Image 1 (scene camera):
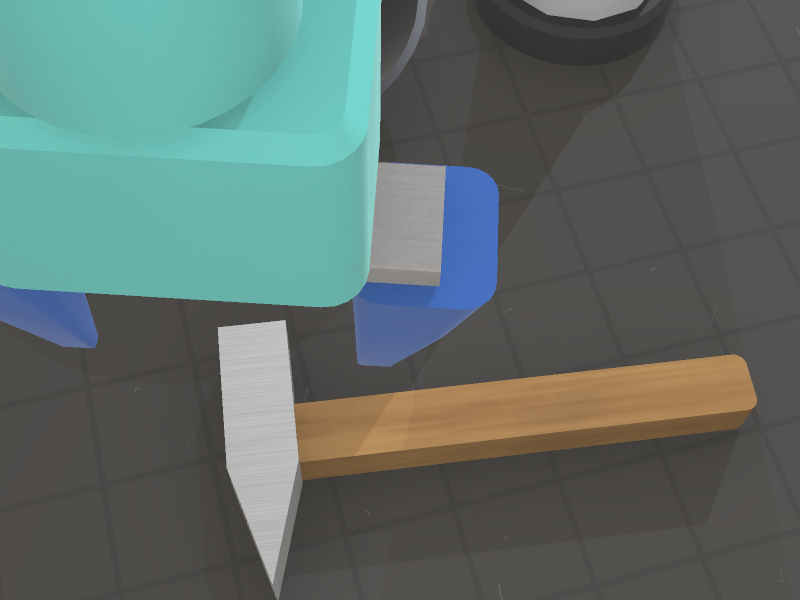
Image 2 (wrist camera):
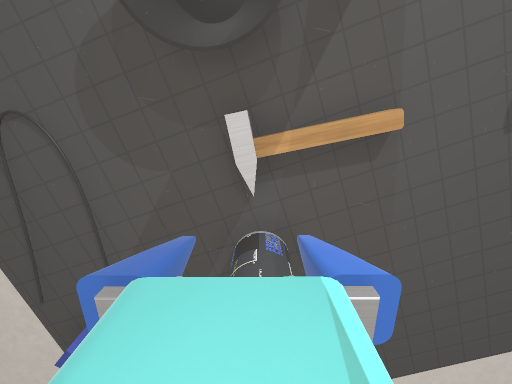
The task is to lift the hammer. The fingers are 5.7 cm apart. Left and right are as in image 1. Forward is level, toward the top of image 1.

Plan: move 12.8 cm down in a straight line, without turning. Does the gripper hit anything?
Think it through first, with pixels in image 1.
Path of the gripper's tip: [227, 349] to [272, 525]
Height above the table: 15.6 cm to 2.8 cm
Nothing is in the way.
Answer: No.
